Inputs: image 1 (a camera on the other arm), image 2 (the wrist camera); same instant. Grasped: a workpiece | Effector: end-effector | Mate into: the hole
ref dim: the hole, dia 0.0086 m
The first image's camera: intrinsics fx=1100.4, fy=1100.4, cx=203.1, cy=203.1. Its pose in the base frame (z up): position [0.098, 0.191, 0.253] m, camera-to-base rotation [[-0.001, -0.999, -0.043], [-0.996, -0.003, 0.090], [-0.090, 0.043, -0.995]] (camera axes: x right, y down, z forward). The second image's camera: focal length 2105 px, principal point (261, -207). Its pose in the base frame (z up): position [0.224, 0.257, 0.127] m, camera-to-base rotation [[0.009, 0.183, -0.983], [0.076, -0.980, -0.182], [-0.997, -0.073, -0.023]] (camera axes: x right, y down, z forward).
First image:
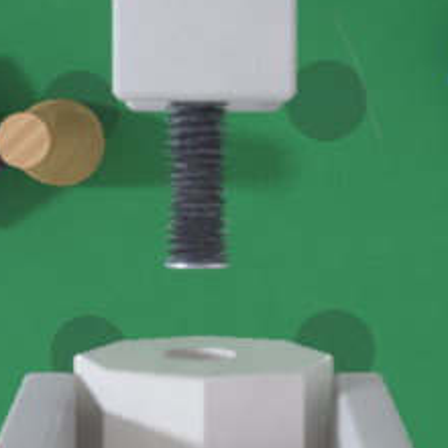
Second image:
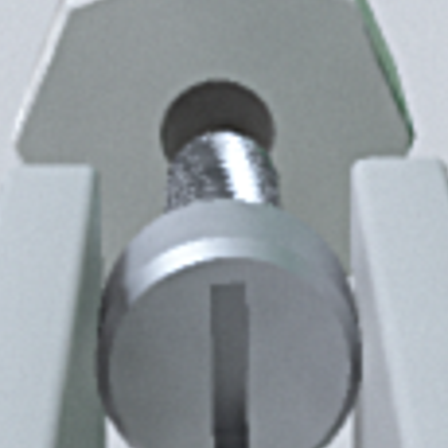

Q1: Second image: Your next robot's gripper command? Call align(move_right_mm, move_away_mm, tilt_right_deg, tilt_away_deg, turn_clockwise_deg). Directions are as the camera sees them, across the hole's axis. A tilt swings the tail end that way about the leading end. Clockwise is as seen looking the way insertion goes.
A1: align(-0.3, 0.1, -1, 0, 0)
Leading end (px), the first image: (197, 266)
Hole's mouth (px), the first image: (198, 353)
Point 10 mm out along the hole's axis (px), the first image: (198, 269)
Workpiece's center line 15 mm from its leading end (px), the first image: (197, 138)
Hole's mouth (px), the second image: (218, 135)
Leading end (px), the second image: (222, 184)
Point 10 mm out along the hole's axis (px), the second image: (218, 184)
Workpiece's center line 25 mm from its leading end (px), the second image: (228, 341)
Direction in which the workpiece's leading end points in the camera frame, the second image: [-0.03, -0.18, 0.98]
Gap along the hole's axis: 10 mm
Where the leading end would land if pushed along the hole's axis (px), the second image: (221, 133)
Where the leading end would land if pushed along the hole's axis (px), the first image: (197, 353)
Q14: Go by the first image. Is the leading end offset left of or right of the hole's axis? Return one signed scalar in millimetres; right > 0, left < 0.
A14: 0
